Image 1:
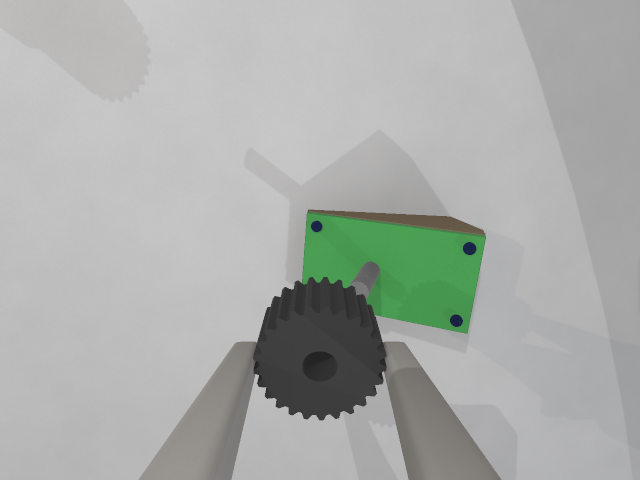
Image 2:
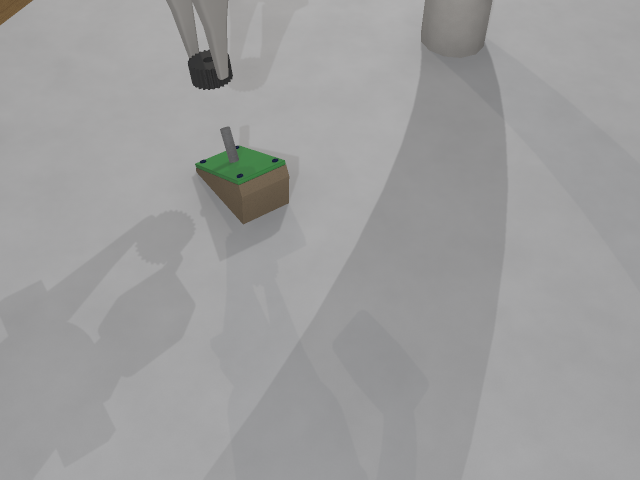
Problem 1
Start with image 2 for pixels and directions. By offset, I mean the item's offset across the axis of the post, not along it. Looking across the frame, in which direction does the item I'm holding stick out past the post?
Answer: To the right.

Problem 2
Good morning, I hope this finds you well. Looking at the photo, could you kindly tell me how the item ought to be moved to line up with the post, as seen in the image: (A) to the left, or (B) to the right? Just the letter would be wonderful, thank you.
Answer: A

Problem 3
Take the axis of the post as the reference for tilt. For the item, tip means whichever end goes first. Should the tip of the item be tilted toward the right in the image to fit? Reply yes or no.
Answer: yes

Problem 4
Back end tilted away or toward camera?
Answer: toward

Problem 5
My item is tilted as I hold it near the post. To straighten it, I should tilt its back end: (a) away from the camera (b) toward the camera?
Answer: a

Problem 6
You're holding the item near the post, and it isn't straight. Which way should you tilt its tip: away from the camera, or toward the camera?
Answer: toward

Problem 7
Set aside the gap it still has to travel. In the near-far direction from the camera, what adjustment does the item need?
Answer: Move it nearer the camera.

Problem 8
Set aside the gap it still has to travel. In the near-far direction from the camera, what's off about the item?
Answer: It's too far from the camera.
